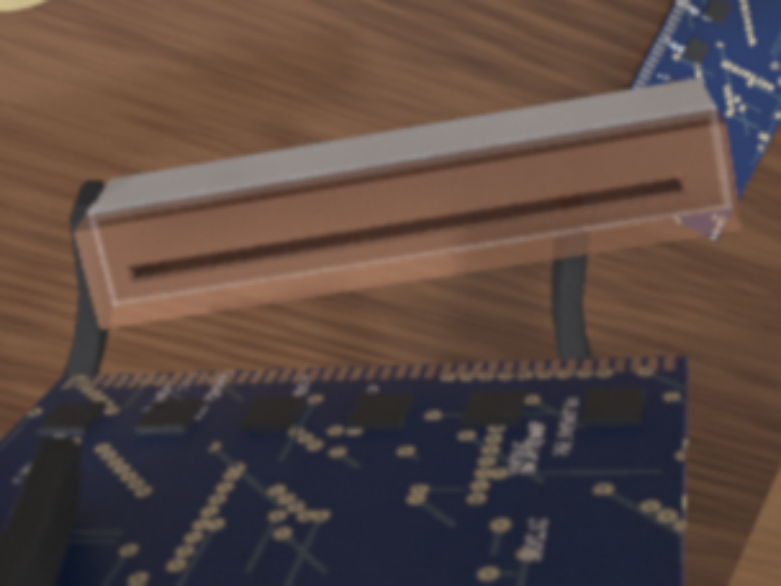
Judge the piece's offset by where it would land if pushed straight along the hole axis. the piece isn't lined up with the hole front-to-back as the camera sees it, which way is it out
back, away from the camera

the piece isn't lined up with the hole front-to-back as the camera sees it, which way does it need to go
forward, toward the camera

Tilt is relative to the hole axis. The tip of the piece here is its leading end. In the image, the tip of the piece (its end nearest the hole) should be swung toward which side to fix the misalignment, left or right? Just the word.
left

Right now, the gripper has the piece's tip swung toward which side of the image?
Right

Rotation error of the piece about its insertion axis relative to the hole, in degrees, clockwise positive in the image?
+2

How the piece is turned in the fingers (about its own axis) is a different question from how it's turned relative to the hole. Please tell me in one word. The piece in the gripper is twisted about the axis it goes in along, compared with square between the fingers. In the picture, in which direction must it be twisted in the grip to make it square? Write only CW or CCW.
CW

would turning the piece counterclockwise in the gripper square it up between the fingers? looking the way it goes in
no

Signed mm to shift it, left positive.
-3.7 mm

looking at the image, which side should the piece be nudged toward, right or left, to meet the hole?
right
